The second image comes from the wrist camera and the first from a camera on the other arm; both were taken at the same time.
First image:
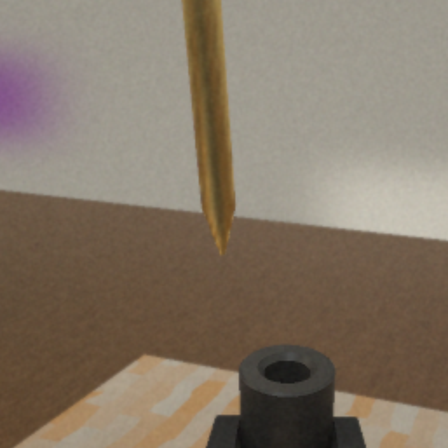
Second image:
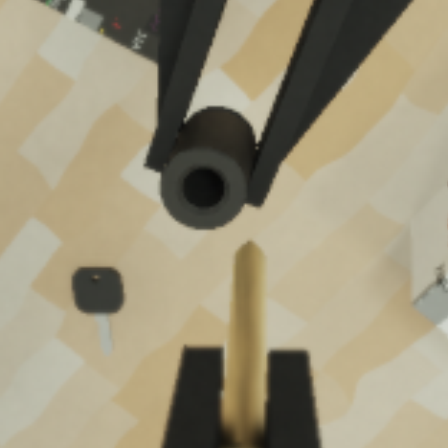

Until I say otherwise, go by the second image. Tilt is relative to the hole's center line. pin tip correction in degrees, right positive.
3

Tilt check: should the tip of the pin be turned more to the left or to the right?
right

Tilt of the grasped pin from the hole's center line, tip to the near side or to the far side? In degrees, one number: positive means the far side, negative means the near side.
1

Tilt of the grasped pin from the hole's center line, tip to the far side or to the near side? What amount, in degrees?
far side, 1 deg

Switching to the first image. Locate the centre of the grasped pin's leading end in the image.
(222, 254)

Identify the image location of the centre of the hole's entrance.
(287, 367)

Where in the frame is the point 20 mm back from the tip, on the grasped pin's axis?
(210, 111)

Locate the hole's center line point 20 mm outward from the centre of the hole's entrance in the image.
(288, 247)

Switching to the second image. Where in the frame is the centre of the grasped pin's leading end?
(250, 241)

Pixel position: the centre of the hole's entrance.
(202, 190)

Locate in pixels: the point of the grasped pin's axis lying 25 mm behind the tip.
(247, 310)

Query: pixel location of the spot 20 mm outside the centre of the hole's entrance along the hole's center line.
(189, 233)

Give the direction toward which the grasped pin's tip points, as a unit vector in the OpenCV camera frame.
[-0.01, -0.28, 0.96]

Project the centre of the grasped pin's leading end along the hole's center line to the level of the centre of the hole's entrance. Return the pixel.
(257, 198)

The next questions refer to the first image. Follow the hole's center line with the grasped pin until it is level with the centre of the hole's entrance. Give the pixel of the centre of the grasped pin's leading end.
(226, 373)
